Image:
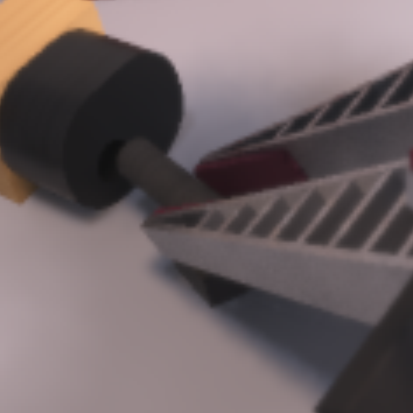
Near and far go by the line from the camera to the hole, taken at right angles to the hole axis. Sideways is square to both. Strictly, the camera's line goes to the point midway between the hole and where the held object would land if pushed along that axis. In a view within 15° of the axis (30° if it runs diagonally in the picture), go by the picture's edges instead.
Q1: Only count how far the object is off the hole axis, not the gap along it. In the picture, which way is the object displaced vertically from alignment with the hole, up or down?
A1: Up
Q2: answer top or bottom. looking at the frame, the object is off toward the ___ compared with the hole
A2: top
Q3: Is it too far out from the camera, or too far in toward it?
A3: Too far in toward the camera, 3 mm.
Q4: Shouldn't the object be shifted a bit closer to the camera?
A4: No
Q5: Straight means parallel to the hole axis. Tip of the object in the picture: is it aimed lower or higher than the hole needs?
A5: higher
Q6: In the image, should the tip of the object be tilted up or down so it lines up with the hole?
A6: down
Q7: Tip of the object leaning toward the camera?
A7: No
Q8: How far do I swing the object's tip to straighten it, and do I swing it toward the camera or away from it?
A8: 8°, toward the camera
